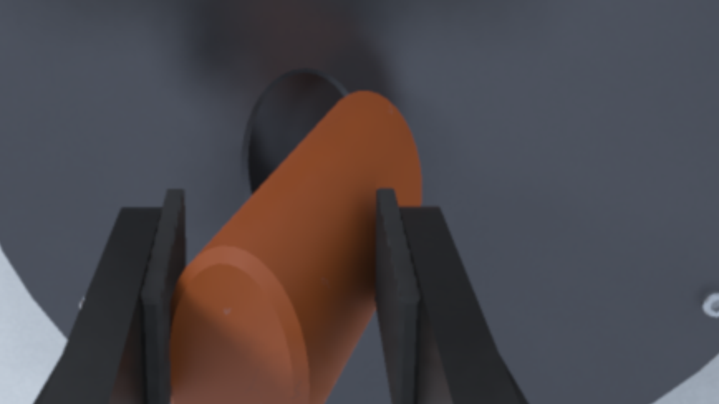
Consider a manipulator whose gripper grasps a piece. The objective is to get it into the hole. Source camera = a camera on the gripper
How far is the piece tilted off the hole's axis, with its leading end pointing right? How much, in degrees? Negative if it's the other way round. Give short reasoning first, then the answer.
Leading end at [368, 182]
30 mm back along its center line: [291, 291]
If it were straight, that would be at [389, 302]
The difference has a component of 96.4 px left
At about 9.02 px/mm, that's 96.4 / 9.02 = 10.7 mm
Its rear end leans asin(10.7 / 30) = 21° that way, so its leading end points right
So: 21
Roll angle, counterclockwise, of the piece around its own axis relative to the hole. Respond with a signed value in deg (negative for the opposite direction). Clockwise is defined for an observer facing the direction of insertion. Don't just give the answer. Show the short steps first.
Across its leading end, its midline runs from [323, 175] to [414, 190]
Matched to the hole, that would run from [323, 175] to [414, 190]
So it's rolled about 0°
So: 0
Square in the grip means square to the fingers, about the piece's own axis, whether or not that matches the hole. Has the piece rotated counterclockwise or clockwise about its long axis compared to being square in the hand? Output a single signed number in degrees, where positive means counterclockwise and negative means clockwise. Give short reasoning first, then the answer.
Across its leading end, its midline runs from [323, 175] to [414, 190]
Square in the fingers, that would run from [323, 175] to [414, 190]
So it's rolled about 0°
So: 0
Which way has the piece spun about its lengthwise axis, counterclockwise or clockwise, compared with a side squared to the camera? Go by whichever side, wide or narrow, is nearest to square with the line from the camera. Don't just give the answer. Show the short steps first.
Across its leading end, its midline runs from [323, 175] to [414, 190]
Square to the camera, that would run from [329, 154] to [407, 211]
So it's rolled about 30° counterclockwise
So: Counterclockwise
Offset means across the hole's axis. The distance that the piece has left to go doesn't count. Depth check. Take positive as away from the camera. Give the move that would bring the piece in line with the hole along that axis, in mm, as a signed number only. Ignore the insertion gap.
+1.6
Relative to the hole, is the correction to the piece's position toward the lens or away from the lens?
Away from the lens
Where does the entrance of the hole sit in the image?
[304, 167]
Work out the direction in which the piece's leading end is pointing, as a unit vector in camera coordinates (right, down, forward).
[0.35, -0.26, 0.90]
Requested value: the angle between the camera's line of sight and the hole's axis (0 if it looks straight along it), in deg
25
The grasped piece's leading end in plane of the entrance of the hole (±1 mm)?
No
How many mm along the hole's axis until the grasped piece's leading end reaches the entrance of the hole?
10.9 mm
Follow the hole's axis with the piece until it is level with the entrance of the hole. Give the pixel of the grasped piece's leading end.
[362, 150]
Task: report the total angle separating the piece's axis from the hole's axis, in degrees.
21
